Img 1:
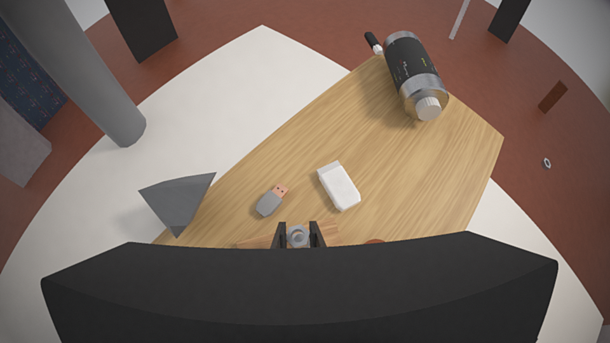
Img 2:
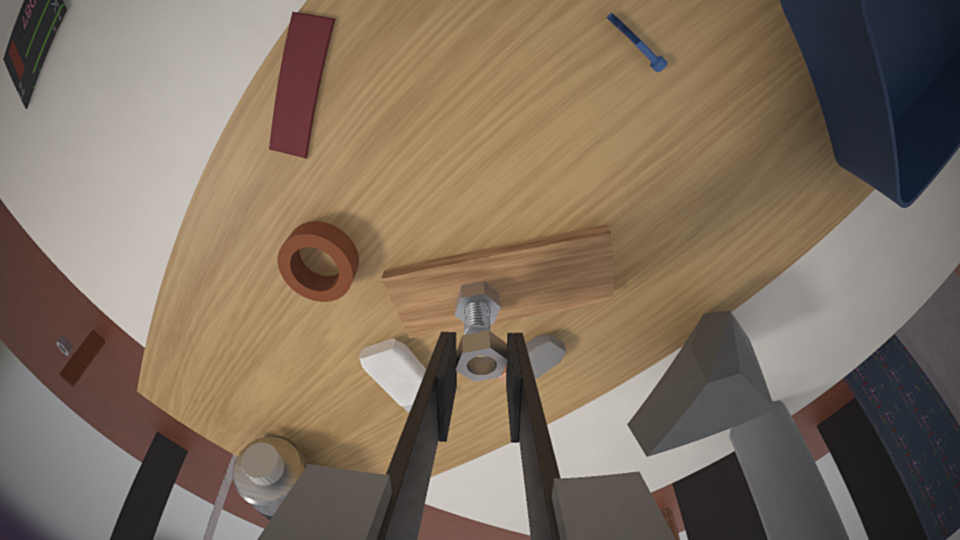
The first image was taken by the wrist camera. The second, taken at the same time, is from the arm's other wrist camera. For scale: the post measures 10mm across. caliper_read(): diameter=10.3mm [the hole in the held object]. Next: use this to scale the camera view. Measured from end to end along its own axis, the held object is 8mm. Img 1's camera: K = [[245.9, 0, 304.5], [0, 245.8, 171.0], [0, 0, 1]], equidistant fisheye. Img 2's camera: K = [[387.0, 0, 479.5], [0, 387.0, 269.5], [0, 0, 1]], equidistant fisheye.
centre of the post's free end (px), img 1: [300, 239]
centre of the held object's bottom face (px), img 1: [298, 238]
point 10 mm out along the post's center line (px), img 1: [299, 236]
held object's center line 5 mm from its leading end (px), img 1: [298, 236]
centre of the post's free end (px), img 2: [477, 335]
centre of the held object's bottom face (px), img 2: [480, 347]
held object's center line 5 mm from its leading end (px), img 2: [481, 358]
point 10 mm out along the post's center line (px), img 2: [477, 355]
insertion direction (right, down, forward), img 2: [0.00, -0.57, 0.82]
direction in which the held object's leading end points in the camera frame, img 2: [-0.04, -0.59, 0.81]
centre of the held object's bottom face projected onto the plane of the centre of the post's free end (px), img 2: [480, 335]
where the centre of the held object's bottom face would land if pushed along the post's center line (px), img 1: [298, 239]

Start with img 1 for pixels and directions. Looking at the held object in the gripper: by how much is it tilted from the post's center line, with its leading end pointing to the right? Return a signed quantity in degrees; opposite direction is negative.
2.0

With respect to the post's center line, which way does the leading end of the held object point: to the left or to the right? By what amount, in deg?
right, 2.0°

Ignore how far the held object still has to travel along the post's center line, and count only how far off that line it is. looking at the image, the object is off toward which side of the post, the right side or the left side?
the left side

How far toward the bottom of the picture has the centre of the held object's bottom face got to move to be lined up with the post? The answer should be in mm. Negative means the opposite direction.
-0.2

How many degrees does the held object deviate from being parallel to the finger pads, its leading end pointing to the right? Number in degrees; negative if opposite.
3.5
